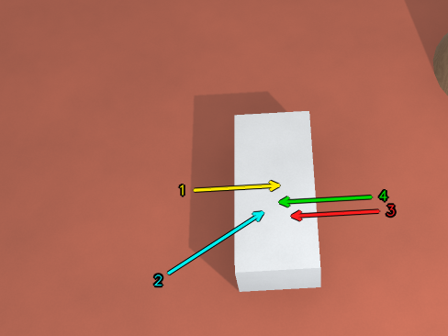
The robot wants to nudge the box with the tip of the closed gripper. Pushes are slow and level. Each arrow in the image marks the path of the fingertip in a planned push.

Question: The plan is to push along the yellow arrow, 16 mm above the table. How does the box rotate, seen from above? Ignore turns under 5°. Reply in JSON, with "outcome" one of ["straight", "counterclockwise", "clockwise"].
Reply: {"outcome": "clockwise"}
